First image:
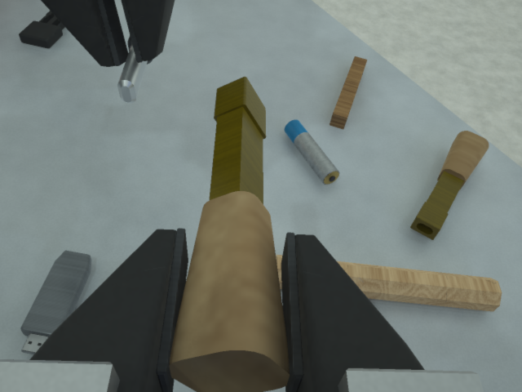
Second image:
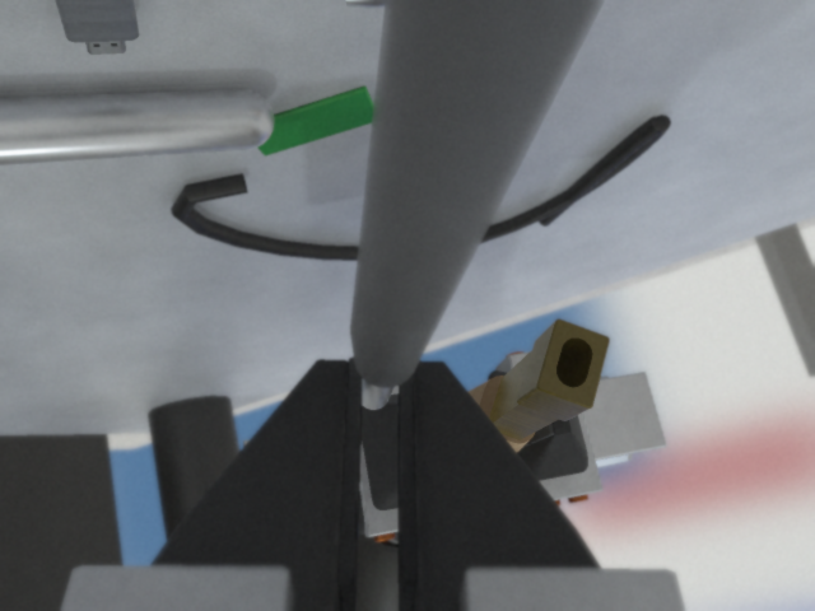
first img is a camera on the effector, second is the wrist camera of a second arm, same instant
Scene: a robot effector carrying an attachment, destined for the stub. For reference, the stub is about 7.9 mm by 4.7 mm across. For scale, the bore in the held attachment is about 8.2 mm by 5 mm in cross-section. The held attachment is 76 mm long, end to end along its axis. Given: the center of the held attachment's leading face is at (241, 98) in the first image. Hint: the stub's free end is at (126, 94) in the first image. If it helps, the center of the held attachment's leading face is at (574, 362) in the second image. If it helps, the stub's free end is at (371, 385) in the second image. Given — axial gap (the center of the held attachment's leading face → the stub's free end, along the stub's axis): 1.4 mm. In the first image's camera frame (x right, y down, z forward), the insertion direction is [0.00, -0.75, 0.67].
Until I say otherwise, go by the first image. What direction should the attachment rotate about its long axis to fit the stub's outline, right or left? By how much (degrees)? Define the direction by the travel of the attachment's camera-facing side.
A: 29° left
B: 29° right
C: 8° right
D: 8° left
B
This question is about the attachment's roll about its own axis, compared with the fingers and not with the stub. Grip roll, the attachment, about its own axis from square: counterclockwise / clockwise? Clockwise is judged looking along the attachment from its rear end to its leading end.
counterclockwise
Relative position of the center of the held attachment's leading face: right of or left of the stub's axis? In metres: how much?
0.0313 m right
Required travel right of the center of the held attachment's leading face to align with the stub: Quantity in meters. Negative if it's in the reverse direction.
-0.0313
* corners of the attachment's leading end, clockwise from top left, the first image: (215, 88), (245, 75), (266, 109), (237, 120)
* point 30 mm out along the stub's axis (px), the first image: (101, 170)
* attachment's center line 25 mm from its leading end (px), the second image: (531, 393)
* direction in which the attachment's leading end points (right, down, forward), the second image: [0.10, -0.31, -0.94]
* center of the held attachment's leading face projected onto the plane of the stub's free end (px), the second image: (577, 360)
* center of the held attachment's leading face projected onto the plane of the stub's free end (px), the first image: (241, 95)
